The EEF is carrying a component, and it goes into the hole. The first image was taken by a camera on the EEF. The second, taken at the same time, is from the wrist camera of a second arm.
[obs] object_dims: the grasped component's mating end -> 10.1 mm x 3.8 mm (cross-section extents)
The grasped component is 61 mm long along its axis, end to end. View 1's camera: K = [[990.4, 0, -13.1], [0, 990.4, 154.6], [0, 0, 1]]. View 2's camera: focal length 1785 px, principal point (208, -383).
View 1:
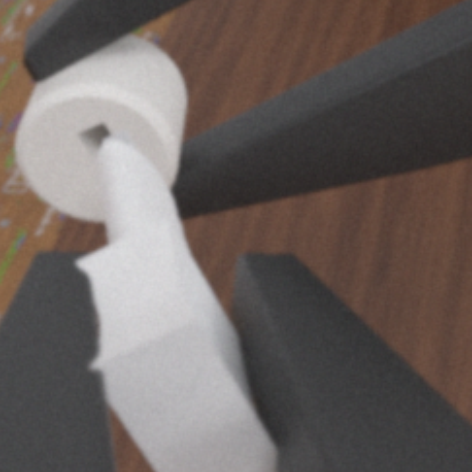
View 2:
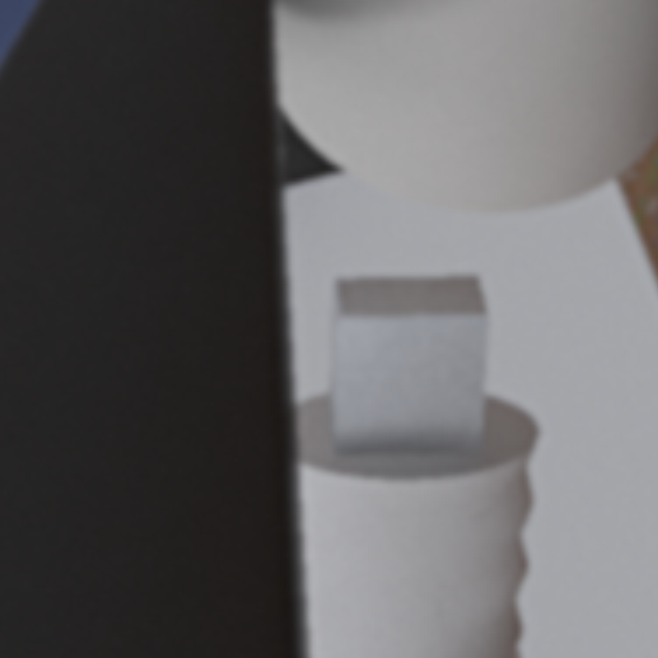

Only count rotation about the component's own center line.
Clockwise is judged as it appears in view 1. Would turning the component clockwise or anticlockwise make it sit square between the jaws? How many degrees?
Clockwise, 31°

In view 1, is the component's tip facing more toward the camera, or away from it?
Away

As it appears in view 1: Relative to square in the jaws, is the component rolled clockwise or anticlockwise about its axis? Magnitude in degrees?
Anticlockwise, 31°

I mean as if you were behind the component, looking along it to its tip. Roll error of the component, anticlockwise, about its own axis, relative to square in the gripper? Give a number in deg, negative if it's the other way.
31
